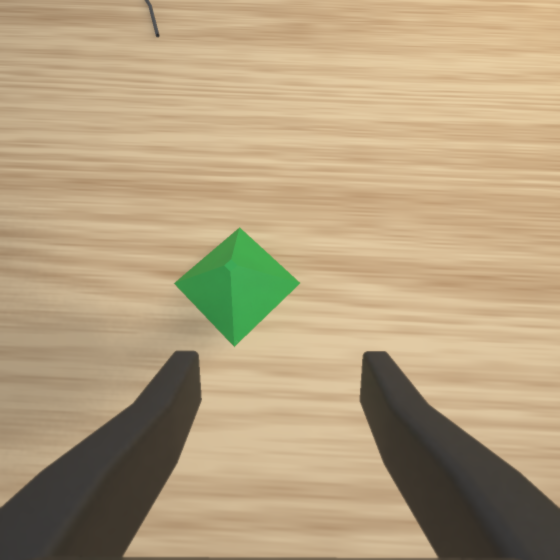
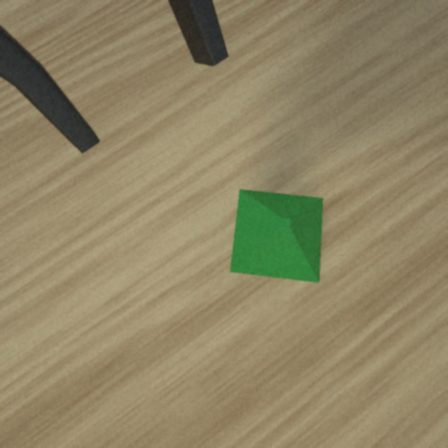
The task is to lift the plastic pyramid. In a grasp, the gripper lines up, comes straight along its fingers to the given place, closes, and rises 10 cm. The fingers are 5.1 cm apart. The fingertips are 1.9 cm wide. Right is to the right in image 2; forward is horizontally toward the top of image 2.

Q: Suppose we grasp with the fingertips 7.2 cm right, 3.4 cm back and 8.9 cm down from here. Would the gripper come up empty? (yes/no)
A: yes
